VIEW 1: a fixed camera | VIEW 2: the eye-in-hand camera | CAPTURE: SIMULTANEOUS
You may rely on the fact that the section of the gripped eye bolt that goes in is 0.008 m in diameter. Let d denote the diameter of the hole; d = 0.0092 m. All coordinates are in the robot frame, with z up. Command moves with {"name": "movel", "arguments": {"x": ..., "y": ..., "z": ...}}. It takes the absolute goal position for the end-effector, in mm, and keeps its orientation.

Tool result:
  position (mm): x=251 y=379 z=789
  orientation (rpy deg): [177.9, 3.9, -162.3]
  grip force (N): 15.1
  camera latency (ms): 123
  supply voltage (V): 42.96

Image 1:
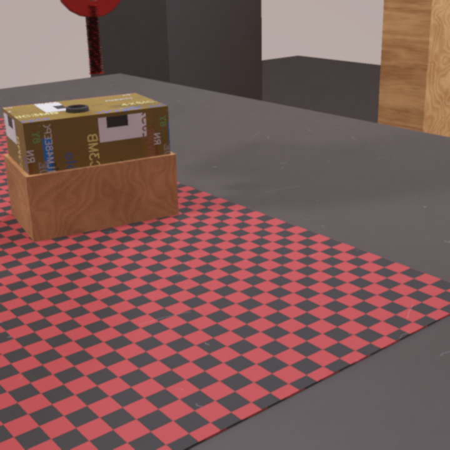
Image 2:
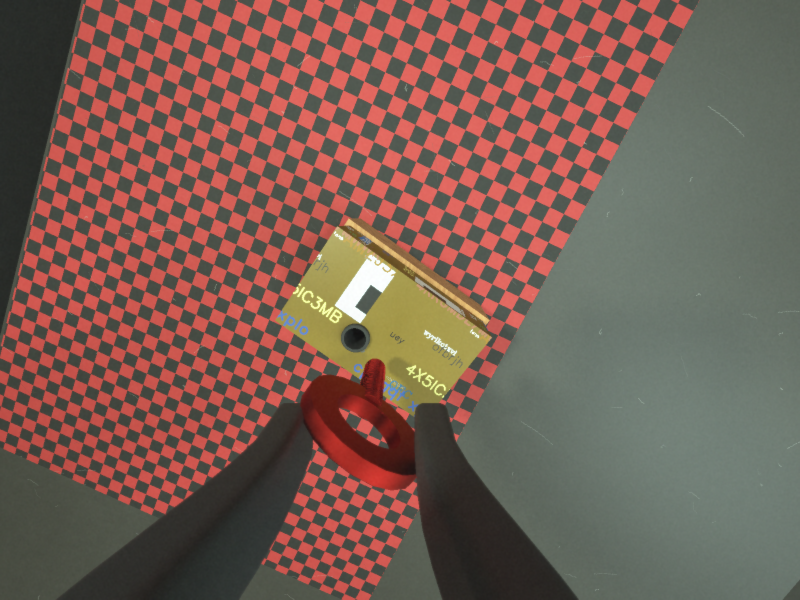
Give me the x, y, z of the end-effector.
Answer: x=251 y=379 z=789
